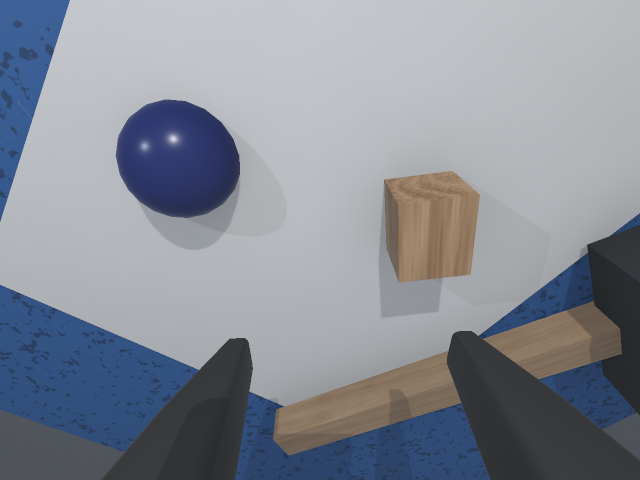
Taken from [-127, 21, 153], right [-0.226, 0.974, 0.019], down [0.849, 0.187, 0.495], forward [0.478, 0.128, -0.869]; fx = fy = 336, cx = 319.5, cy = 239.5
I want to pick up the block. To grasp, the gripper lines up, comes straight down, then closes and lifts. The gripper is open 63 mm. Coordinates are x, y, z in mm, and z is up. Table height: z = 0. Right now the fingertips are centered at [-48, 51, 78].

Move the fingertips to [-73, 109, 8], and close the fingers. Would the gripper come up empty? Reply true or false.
true

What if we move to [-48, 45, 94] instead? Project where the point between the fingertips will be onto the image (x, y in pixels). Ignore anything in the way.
[333, 393]

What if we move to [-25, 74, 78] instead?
[394, 404]

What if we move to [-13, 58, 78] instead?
[341, 419]
